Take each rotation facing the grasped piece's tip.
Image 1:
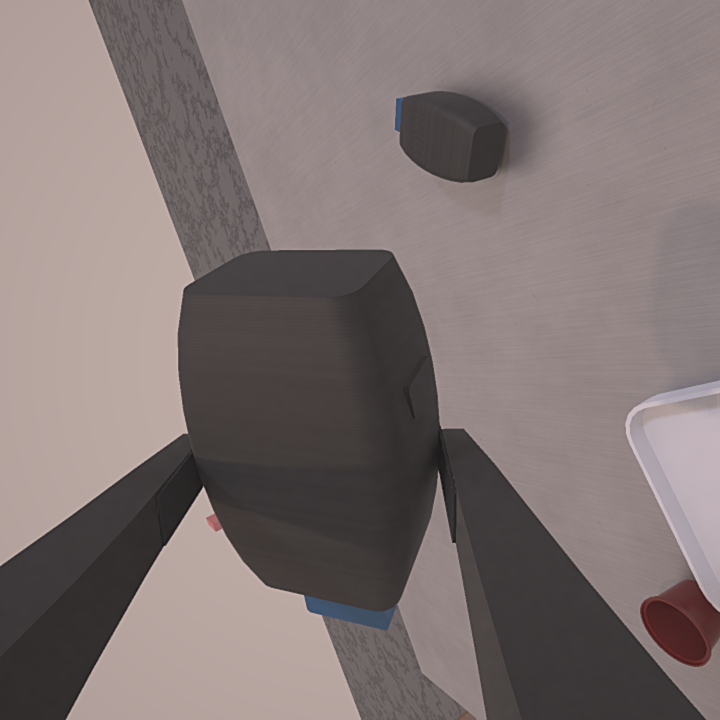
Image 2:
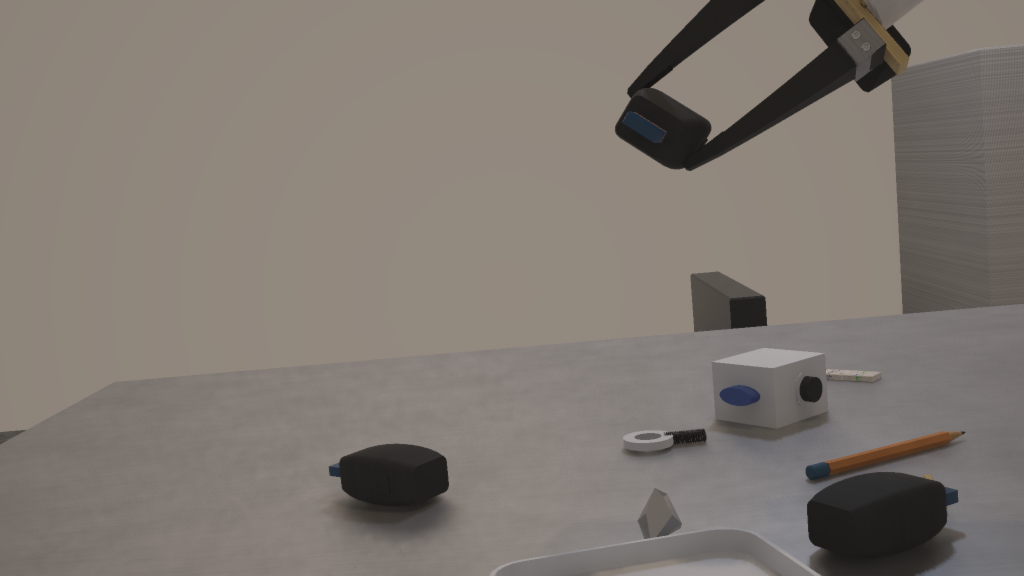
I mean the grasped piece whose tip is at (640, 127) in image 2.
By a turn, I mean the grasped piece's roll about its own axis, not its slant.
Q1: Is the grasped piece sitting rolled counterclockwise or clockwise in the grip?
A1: Counterclockwise
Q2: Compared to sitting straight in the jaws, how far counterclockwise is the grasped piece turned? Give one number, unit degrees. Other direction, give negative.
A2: 19
